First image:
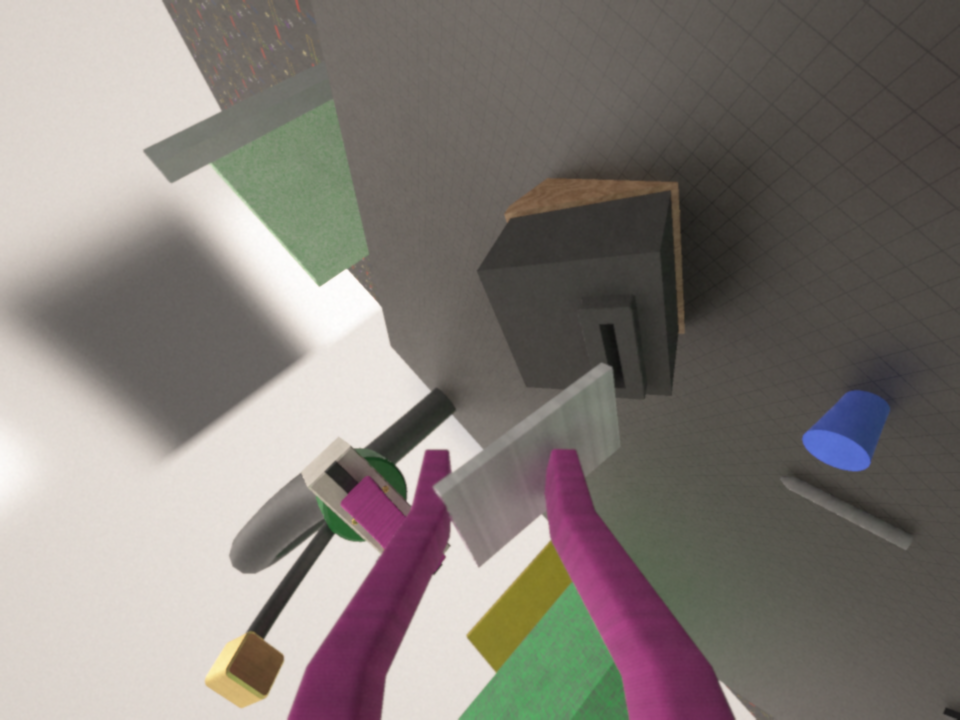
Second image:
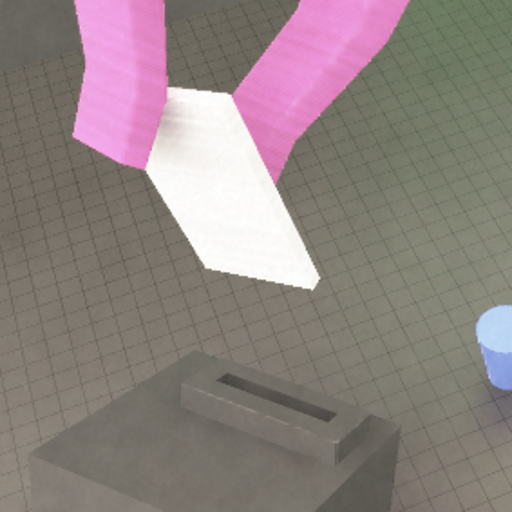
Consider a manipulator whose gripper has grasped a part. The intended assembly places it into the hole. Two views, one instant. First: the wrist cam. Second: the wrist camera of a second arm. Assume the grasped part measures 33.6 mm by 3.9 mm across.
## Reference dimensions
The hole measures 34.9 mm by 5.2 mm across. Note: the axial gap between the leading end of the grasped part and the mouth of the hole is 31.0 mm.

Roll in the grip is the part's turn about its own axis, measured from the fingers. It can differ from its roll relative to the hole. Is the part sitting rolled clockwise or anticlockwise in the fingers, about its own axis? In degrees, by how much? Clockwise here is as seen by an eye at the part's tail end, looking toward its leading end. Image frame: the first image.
26 degrees anticlockwise
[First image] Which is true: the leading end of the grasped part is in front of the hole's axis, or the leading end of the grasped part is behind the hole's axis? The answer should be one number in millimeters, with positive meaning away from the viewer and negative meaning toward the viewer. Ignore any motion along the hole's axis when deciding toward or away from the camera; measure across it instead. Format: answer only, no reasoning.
-11
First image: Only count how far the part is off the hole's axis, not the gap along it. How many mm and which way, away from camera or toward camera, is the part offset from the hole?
11 mm toward the camera.
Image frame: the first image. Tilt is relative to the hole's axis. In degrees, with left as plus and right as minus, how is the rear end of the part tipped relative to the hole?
+31°
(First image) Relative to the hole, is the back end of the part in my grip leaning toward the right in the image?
No
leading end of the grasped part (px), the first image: x=612, y=407
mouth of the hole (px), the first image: x=613, y=358
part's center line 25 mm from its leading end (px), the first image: x=553, y=454
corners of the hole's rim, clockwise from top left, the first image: x=598, y=323, x=613, y=323, x=626, y=388, x=612, y=388
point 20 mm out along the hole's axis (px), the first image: x=603, y=399
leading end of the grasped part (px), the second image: x=262, y=273
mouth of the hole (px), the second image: x=276, y=397
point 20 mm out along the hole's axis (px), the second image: x=280, y=331
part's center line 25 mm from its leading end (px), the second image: x=224, y=205
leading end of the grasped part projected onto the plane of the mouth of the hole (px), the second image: x=257, y=375
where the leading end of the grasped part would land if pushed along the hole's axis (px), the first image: x=627, y=338
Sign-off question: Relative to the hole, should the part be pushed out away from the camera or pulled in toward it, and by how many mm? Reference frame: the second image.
In toward the camera, 11 mm
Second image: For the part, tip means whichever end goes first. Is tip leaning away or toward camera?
away
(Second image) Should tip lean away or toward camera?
toward
